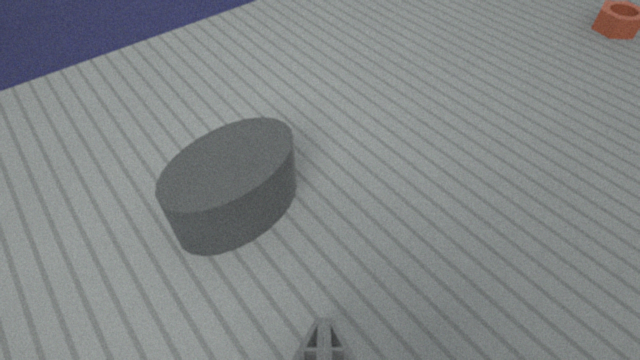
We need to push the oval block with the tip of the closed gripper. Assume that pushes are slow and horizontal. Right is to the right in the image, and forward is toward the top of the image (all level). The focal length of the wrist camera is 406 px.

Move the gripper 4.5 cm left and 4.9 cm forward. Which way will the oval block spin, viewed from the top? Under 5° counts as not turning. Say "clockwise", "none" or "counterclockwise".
clockwise

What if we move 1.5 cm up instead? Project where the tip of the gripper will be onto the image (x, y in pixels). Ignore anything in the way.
(323, 310)

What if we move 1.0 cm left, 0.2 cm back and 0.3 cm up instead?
(294, 330)

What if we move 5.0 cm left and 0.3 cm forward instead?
(175, 321)

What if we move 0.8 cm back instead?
(324, 353)
